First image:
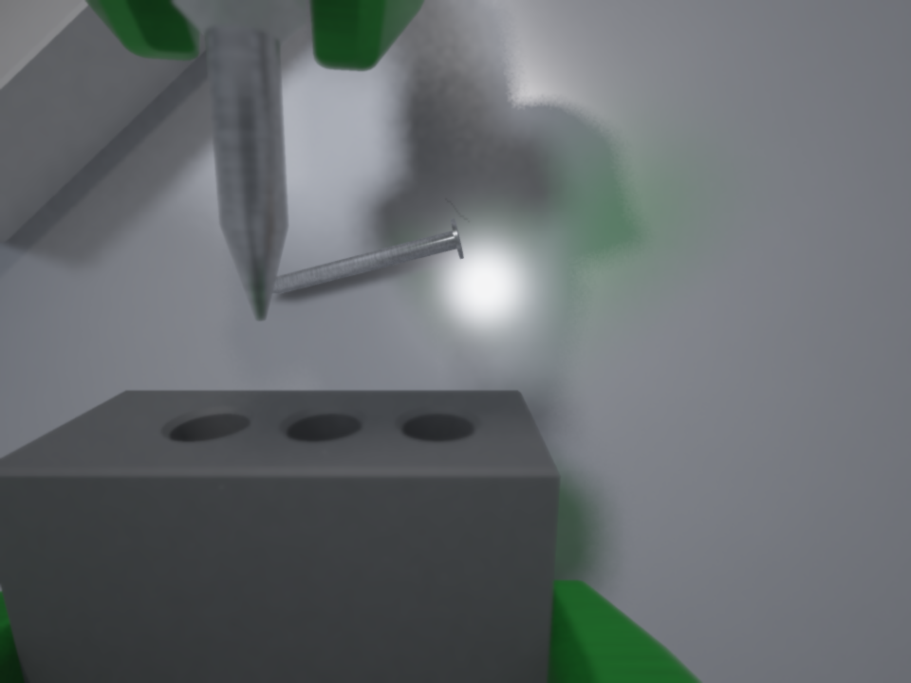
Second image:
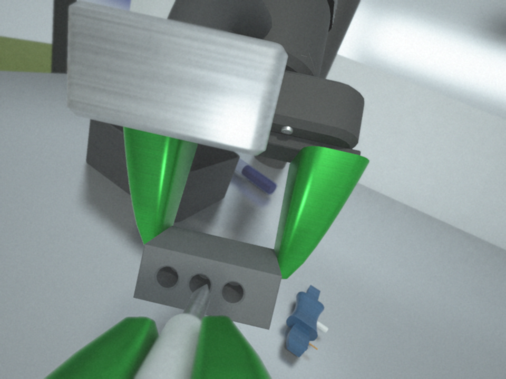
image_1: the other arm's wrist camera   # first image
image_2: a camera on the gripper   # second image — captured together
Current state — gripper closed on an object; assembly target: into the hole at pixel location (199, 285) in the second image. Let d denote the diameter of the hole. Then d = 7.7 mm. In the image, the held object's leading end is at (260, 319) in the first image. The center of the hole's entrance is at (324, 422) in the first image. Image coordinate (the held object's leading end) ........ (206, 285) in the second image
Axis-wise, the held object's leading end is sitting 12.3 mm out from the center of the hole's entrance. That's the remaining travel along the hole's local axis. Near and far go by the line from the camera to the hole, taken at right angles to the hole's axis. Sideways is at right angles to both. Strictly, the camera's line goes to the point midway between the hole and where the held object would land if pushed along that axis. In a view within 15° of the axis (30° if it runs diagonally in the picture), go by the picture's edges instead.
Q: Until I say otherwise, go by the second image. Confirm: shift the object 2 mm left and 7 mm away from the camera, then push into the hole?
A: Yes. It's already straight, so go ahead.
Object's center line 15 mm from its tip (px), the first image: (249, 133)
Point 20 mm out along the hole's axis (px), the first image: (312, 227)
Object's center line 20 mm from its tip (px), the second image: (189, 324)
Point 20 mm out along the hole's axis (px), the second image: (185, 316)
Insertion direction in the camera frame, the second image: [0.03, -0.04, 1.00]
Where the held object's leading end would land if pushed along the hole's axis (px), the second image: (212, 270)
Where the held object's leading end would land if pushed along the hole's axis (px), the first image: (272, 451)

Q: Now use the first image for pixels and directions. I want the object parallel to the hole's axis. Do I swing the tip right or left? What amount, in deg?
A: 1° right
